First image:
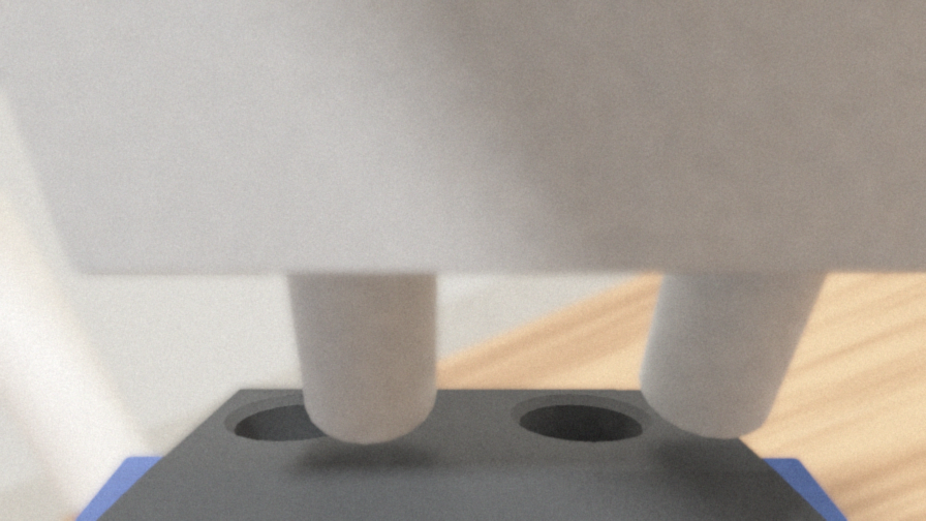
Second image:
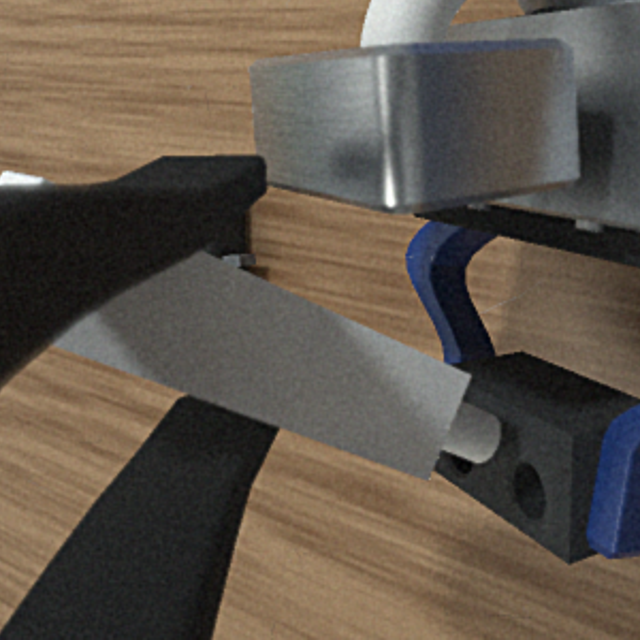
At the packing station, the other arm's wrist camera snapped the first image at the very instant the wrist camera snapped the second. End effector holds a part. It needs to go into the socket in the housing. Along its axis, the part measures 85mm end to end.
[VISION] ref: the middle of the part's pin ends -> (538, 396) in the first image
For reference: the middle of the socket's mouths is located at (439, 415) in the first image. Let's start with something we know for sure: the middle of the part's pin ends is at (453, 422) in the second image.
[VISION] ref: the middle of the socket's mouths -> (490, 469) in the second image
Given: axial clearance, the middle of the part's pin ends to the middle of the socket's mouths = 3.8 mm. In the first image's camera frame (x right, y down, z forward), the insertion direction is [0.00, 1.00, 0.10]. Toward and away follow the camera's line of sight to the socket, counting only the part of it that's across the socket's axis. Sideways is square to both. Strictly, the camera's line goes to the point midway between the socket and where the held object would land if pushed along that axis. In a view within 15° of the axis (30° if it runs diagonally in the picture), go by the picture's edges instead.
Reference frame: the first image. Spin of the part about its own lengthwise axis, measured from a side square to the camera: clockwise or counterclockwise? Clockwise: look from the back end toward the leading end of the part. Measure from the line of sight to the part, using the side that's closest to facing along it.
counterclockwise

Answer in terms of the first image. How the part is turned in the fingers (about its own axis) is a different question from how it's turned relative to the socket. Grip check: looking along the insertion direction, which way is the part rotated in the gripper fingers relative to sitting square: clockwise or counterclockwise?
Counterclockwise

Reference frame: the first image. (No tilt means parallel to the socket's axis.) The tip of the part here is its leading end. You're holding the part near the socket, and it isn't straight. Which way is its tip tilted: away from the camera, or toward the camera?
away

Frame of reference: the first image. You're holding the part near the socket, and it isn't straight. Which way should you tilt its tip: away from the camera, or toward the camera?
toward

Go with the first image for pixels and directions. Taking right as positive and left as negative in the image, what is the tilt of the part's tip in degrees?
-2.4°

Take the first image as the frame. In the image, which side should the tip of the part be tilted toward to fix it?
Right

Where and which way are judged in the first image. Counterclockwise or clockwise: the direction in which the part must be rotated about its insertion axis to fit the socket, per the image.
clockwise

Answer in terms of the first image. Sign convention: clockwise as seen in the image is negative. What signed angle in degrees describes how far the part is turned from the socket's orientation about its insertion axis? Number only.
2.8

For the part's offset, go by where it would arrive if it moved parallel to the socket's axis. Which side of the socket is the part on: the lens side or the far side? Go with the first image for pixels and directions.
the lens side
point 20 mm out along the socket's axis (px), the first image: (438, 152)
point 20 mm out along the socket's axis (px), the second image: (392, 496)
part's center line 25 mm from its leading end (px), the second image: (344, 377)
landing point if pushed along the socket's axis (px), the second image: (470, 418)
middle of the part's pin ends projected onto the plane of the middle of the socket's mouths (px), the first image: (537, 452)

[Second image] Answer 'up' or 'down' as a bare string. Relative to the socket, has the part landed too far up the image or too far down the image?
up

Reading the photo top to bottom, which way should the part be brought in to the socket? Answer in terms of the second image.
Toward the bottom

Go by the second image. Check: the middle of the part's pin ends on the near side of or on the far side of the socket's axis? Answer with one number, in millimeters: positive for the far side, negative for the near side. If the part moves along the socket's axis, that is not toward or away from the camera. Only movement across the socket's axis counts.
3.0

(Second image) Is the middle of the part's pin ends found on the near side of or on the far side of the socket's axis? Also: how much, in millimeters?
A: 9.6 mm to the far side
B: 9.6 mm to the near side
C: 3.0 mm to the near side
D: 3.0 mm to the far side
D
